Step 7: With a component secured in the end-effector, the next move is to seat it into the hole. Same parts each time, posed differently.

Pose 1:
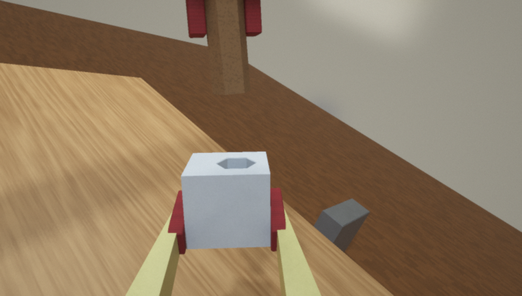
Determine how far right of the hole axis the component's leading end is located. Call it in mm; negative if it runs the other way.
-1
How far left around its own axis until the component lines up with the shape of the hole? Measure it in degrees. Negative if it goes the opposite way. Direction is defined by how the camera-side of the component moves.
12.0

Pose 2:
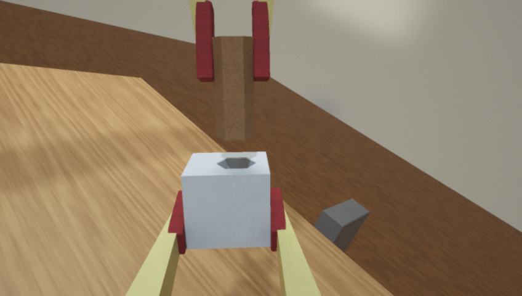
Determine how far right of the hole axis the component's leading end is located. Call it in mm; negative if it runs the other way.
0
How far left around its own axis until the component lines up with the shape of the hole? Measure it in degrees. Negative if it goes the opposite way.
0.0

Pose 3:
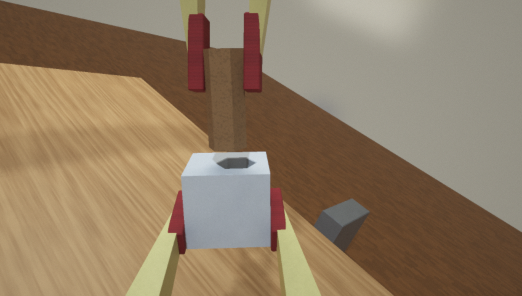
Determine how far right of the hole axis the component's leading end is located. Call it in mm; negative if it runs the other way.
-3
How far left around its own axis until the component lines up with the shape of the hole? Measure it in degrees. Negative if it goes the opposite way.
-8.0

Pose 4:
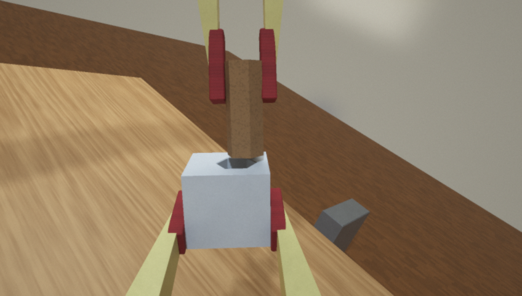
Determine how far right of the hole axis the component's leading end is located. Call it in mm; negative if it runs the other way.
4
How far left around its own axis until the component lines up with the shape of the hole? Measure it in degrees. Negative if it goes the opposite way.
-13.7

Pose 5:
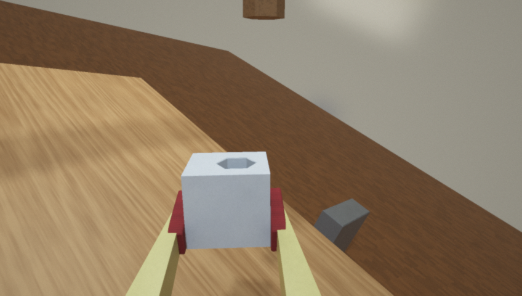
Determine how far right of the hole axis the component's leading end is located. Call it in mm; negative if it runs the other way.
12
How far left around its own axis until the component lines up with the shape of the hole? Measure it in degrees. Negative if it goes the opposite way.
2.7
